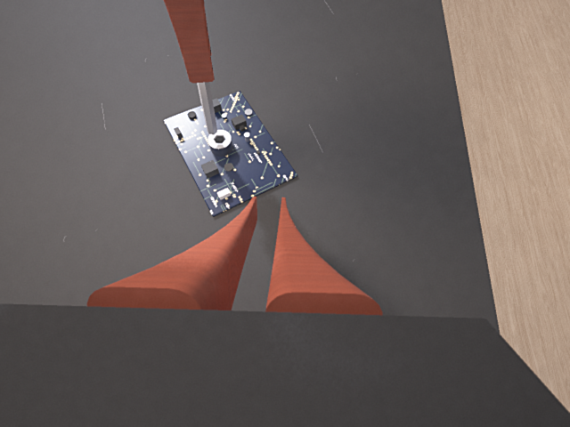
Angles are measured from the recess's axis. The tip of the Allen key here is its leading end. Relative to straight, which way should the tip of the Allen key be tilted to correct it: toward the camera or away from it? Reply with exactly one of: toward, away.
away

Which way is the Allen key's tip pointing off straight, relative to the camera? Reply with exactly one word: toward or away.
toward

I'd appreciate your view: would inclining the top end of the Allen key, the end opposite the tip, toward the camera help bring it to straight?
Yes

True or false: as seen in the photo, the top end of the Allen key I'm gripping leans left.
False

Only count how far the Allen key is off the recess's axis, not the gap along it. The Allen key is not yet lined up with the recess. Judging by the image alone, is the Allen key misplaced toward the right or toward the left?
Toward the left

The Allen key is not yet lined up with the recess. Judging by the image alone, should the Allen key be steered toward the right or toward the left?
Toward the right
